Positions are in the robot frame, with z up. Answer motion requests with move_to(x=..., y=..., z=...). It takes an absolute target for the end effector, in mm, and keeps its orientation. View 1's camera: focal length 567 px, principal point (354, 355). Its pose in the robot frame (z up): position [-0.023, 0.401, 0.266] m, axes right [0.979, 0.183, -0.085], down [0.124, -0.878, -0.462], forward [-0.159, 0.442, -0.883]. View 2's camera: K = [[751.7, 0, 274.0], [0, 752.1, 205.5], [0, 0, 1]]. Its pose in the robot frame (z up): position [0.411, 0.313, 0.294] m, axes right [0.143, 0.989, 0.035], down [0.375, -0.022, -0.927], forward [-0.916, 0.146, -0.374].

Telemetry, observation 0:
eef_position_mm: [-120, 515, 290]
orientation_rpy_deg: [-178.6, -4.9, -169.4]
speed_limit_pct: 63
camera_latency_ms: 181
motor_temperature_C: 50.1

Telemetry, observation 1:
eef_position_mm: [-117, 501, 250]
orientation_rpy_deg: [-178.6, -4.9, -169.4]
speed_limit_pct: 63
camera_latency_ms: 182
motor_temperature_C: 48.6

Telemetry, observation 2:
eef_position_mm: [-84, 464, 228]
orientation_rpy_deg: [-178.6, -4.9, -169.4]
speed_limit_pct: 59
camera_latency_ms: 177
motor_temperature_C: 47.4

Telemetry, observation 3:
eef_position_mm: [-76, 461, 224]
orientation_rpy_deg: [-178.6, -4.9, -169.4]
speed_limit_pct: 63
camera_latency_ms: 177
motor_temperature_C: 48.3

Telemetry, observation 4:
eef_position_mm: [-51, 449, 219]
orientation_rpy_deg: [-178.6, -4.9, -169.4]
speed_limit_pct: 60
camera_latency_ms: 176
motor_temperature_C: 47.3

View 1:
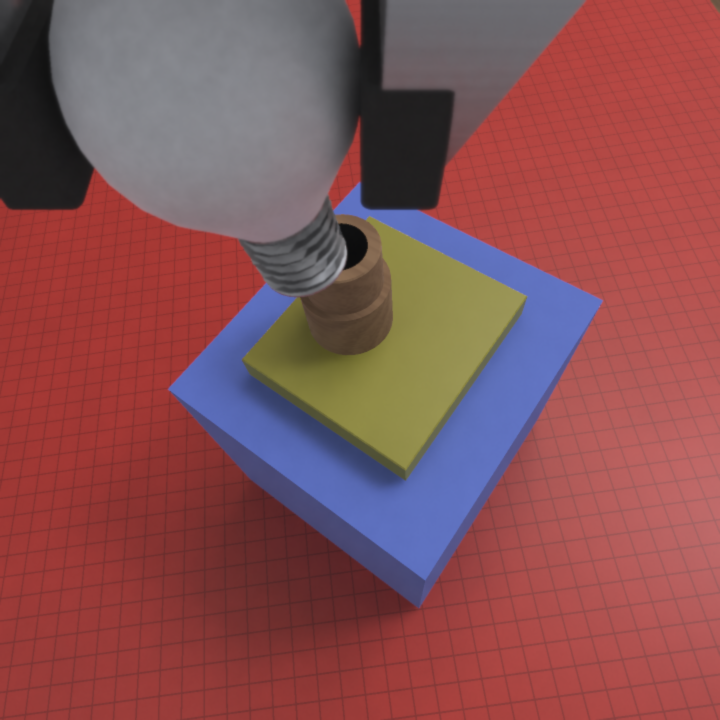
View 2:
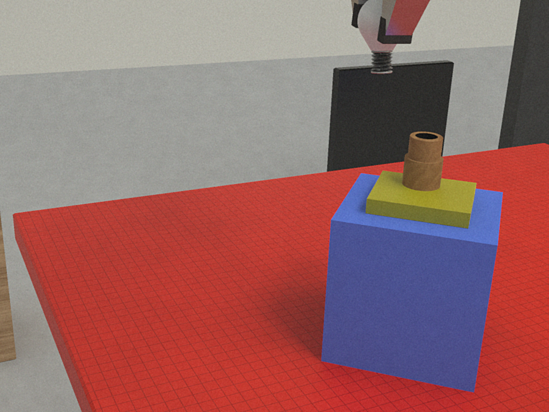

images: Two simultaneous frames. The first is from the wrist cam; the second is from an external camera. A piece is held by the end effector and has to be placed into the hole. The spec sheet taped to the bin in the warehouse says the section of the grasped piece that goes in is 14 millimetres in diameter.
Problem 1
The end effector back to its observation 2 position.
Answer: move_to(x=-84, y=464, z=228)

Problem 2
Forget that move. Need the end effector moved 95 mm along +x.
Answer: move_to(x=44, y=449, z=219)
